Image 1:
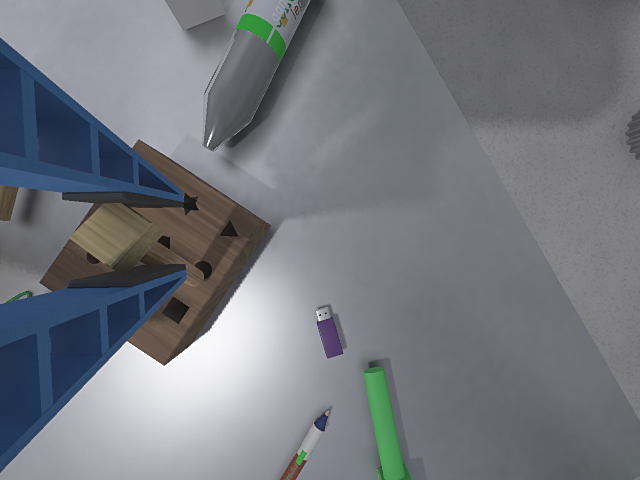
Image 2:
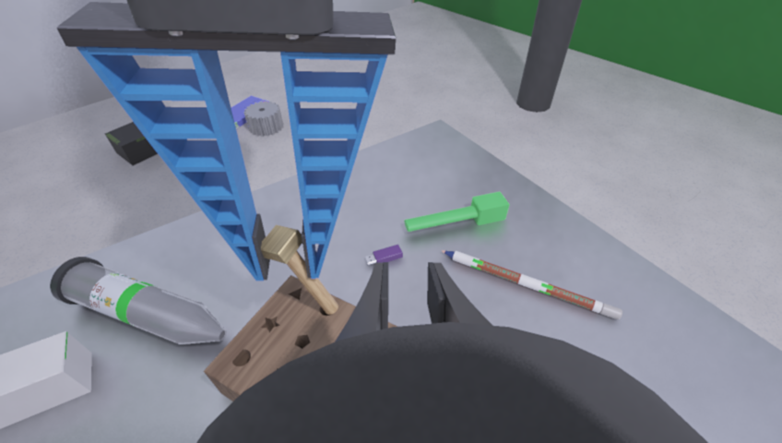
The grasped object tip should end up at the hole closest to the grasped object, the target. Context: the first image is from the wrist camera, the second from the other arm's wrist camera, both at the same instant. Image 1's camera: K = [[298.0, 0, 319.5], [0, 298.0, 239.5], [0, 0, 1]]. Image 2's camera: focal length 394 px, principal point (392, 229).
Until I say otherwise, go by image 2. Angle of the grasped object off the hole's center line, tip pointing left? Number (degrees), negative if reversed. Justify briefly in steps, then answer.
Tip at (332, 308)
50 mm back along its center line: (293, 259)
If it were straight, that would be at (321, 256)
The difference has a component of 27.8 px left
At about 1.93 px/mm, that's 27.8 / 1.93 = 14.4 mm
Its rear end leans asin(14.4 / 50) = 17° that way, so its tip points right
Answer: -17

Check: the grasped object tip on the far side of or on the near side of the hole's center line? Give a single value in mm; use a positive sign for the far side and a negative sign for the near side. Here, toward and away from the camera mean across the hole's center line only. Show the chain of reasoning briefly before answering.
Image 2: tip at (332, 308), hole at (327, 309)
Image 1: tip at (195, 278), hole at (202, 270)
Let g be the gap along the axis, d the offset away from image 2's camera, and s the offset to the right in image 2
s ≈ 3.1 mm
In image 2 it looks -0.4 mm out along the axis: 0.56 g + 0.83 d - 0.01 s = -0.4
In image 1 it looks 3.8 mm out along the axis: 0.36 g - 0.93 d - 0.02 s = 3.8
Solving: g = 3.5 mm, d = -2.8 mm
Answer: -2.8
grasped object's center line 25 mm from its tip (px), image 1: (174, 265)
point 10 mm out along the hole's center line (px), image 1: (194, 271)
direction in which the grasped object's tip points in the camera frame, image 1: [-0.03, 0.33, 0.94]
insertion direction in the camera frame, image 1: [-0.01, 0.03, 1.00]
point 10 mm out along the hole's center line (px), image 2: (325, 300)
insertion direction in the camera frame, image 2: [0.01, 0.70, 0.72]
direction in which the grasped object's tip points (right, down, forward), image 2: [0.31, 0.66, 0.69]
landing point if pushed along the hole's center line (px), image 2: (332, 311)
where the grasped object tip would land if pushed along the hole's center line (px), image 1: (198, 277)
